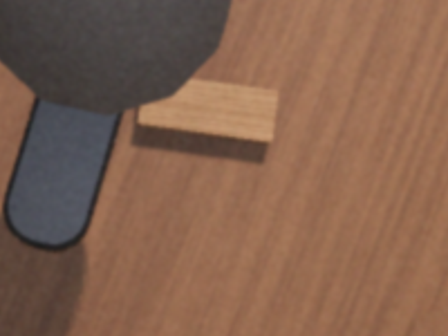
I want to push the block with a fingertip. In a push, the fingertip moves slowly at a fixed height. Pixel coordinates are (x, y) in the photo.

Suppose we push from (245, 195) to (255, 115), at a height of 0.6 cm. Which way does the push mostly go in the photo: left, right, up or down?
up

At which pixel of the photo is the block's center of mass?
(206, 108)

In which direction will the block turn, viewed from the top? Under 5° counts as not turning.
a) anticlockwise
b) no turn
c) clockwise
a
